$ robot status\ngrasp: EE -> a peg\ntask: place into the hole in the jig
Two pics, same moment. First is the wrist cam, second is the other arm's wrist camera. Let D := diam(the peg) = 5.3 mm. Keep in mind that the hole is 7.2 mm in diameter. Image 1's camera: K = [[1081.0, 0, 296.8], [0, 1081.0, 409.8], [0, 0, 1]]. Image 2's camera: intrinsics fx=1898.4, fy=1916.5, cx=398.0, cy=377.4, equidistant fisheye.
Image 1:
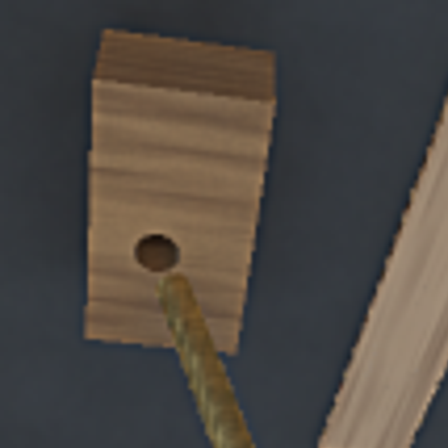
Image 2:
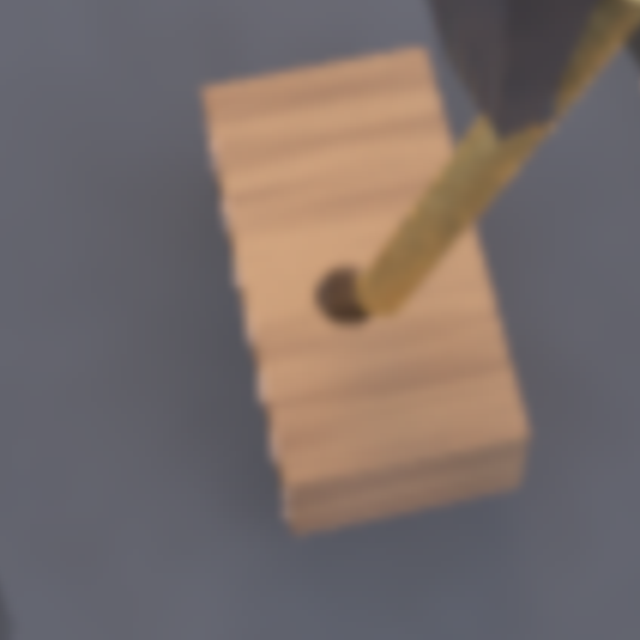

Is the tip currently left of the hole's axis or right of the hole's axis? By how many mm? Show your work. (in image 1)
Tip at (171,282), hole at (157,253)
Gap along the axis ≈ 3.7 mm
Pushed straight in, it lands at (172,268)
Its miss has a component of 16.9 px right
Scale that way ≈ 6.47 px/mm
Offset = 16.9 / 6.47 = 2.6 mm
=> right, 2.6 mm
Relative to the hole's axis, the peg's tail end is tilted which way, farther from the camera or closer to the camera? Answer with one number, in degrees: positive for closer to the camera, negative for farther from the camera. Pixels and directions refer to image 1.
-4
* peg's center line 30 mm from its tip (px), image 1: (227,430)
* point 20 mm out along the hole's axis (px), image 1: (147,338)
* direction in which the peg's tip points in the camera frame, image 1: [-0.33, -0.75, 0.58]
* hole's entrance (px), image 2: (348,295)
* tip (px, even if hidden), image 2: (378,296)
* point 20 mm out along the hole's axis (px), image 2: (345,201)
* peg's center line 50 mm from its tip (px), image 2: (581,39)
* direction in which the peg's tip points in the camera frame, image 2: [-0.33, 0.37, 0.87]
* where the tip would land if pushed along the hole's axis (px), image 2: (378,311)
